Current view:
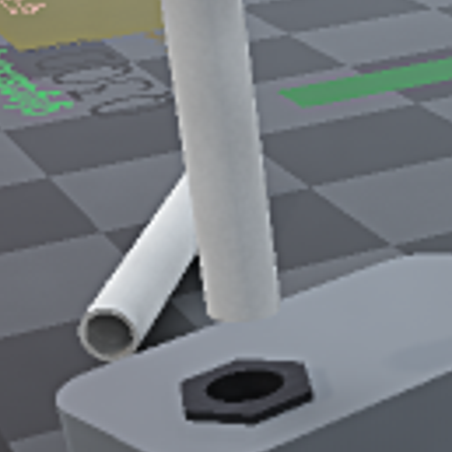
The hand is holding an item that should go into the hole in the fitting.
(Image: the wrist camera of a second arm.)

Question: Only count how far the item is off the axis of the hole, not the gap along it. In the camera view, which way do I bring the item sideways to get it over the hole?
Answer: To the left
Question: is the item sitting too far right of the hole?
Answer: yes
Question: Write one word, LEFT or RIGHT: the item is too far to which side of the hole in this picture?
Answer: RIGHT
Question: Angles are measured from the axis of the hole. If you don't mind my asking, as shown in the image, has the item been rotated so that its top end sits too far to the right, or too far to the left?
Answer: Its top end sits 3° too far to the right.
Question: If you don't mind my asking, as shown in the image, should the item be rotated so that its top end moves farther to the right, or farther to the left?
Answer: Its top end should move 3° farther to the left.
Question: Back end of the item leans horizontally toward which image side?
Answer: Right
